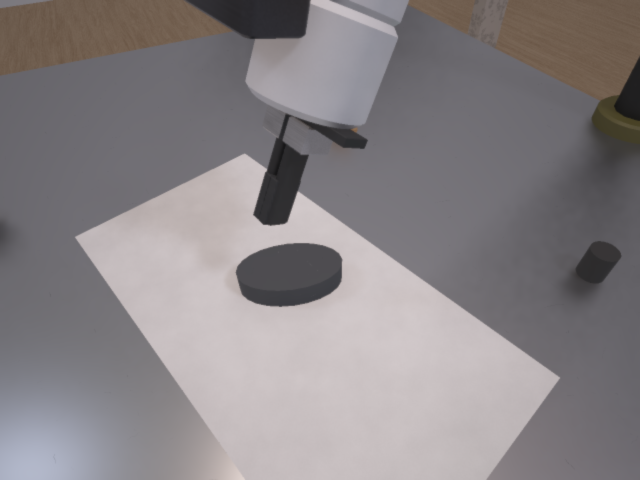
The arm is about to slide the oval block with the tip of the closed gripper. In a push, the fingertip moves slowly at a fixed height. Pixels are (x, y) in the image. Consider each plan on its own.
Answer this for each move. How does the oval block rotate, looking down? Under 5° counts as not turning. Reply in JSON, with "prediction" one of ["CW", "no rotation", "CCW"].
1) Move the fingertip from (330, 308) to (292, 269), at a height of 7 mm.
{"prediction": "CCW"}
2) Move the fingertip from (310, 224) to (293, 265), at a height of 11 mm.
{"prediction": "no rotation"}
